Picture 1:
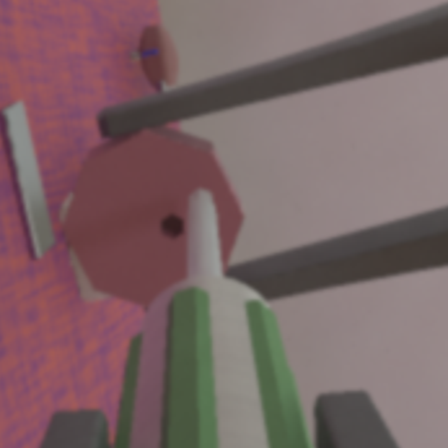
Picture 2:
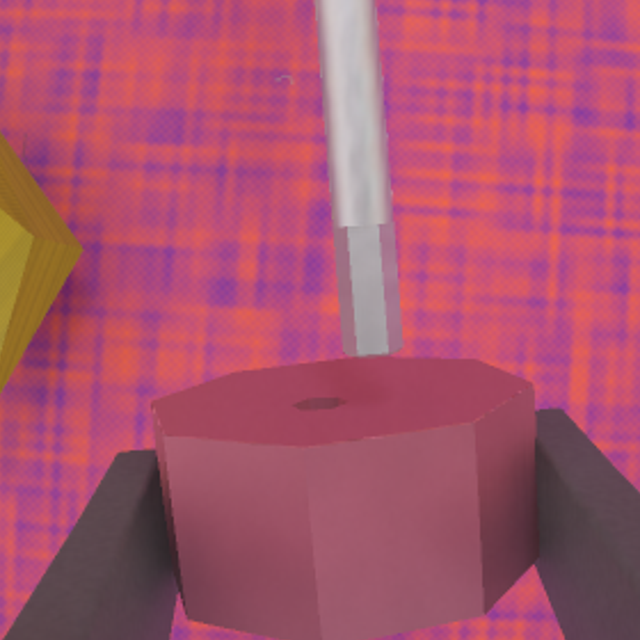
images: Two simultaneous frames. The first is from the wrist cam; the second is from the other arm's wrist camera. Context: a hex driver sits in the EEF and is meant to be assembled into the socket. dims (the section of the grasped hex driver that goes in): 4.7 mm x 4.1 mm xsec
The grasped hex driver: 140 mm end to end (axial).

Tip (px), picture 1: [201, 200]

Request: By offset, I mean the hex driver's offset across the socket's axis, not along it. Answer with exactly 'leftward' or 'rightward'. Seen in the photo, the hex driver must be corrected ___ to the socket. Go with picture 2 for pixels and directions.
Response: leftward

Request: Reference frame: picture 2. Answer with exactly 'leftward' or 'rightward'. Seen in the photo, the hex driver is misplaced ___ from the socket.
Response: rightward
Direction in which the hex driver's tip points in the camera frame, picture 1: [-0.06, -0.19, 0.98]
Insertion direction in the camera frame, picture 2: [0.08, 0.99, 0.10]

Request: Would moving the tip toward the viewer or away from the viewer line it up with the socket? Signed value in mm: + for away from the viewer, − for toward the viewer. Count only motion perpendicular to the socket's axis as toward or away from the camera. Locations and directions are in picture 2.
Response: 6.4
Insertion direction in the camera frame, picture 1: [-0.06, -0.18, 0.98]
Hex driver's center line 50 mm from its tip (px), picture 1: [204, 270]
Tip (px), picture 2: [373, 353]
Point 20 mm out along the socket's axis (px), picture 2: [300, 164]

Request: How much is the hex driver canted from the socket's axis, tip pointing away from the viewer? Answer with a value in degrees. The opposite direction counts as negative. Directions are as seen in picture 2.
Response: 0

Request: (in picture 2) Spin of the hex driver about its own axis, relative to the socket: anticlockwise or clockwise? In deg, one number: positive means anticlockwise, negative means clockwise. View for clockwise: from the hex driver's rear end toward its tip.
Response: 6
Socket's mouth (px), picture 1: [172, 226]
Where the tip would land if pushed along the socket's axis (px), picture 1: [200, 195]
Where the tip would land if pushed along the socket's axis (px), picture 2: [378, 417]
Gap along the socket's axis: 5.1 mm
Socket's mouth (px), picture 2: [320, 403]
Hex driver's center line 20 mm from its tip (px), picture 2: [352, 93]
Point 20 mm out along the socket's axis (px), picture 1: [171, 251]

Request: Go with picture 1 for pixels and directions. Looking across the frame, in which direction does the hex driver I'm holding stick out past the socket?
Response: To the right.

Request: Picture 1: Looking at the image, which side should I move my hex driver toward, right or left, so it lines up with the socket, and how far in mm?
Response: Left, 5.3 mm
